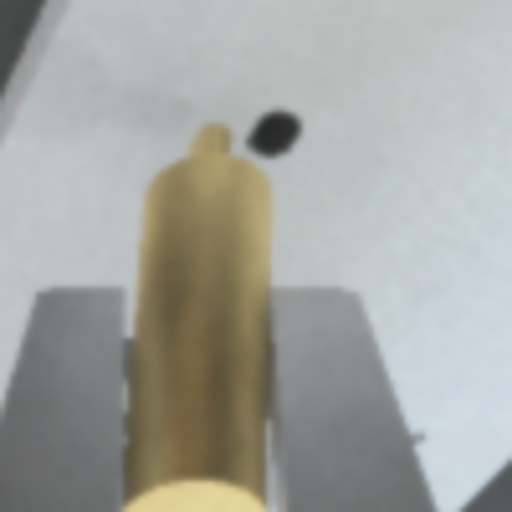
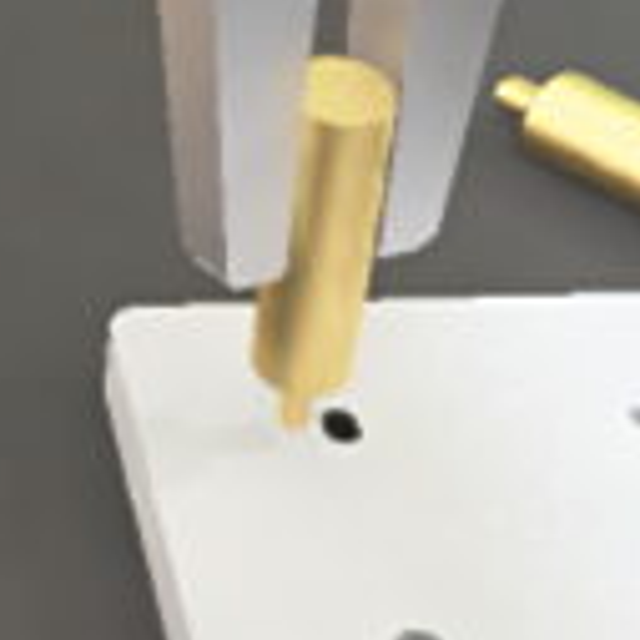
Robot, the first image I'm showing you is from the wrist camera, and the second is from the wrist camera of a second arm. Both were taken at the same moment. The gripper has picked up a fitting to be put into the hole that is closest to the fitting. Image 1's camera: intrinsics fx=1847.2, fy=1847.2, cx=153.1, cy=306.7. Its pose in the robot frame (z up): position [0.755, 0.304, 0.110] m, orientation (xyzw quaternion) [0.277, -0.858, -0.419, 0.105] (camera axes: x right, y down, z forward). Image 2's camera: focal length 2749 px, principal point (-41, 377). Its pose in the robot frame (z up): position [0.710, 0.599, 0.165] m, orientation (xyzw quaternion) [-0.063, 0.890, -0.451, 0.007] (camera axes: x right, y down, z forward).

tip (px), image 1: (210, 140)
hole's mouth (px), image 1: (274, 134)
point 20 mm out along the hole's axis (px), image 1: (271, 333)
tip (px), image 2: (292, 417)
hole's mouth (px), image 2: (340, 425)
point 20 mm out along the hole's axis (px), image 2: (368, 250)
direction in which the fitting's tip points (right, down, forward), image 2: [-0.04, 0.80, 0.59]
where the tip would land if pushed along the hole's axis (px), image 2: (290, 433)
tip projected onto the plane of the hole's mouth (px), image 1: (210, 123)
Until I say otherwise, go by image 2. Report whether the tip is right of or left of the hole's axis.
left
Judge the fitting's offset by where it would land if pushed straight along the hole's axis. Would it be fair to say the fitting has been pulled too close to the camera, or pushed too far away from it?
pulled
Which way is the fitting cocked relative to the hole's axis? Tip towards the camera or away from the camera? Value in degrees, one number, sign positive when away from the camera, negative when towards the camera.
0
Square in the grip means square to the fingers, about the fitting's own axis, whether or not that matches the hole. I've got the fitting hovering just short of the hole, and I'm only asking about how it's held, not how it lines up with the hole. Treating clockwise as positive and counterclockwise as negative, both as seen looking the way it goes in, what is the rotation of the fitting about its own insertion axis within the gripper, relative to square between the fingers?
24°
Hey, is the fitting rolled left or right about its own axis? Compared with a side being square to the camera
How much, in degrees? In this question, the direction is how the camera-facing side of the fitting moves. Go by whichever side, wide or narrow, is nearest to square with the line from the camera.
Unclear from this view: probably between 10° left and 33° right. I'd look again from closer, or from another side.
